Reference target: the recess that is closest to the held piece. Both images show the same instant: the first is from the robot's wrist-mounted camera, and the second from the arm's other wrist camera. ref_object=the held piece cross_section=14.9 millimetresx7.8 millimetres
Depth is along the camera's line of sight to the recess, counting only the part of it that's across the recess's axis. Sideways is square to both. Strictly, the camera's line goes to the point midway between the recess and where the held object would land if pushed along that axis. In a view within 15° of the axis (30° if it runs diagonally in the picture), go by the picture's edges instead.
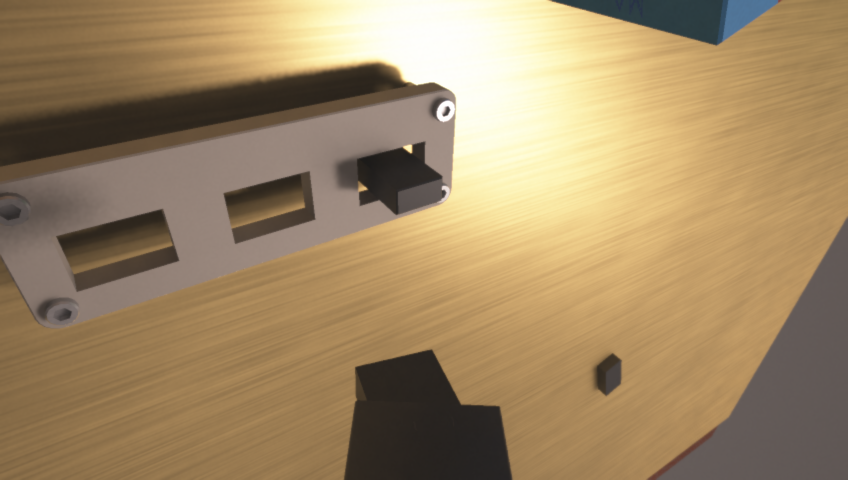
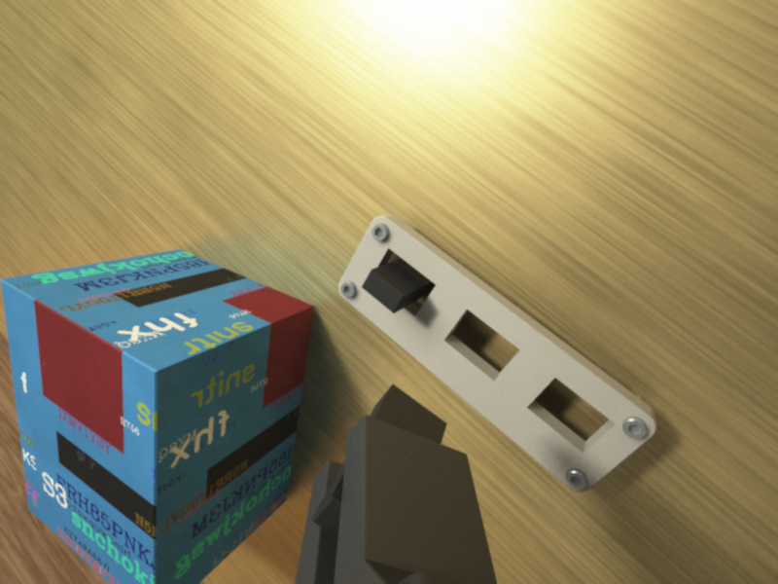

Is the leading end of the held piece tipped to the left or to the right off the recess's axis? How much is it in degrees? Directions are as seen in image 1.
11 degrees right
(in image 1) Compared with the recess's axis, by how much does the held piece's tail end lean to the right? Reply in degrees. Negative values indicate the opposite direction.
-11
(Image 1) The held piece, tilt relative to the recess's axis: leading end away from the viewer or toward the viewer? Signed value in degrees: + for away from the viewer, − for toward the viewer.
6
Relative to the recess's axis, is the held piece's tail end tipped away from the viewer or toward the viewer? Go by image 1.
toward
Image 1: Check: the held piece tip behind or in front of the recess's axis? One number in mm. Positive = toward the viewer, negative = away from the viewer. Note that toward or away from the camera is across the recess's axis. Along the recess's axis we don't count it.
-5.0
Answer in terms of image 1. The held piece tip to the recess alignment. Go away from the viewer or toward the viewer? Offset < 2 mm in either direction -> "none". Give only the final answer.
toward
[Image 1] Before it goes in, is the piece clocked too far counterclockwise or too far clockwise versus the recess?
clockwise
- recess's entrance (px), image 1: (272, 207)
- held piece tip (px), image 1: (393, 370)
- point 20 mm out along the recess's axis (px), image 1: (302, 246)
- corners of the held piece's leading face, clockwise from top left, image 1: (356, 366), (428, 349), (426, 375), (357, 392)
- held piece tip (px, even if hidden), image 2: (411, 412)
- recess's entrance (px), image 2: (480, 345)
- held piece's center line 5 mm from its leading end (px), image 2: (405, 426)
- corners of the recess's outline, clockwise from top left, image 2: (466, 308), (520, 350), (494, 381), (444, 340)
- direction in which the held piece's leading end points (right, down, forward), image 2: [0.31, -0.37, 0.88]
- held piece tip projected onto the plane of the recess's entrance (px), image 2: (485, 332)
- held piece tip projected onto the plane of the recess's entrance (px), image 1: (280, 221)
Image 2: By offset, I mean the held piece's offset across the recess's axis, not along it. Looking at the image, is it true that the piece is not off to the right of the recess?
No
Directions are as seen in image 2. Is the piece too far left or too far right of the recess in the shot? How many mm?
Right, 1.4 mm
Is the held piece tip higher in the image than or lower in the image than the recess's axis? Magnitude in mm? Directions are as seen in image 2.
4.9 mm higher
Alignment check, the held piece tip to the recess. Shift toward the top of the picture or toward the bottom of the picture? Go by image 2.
down
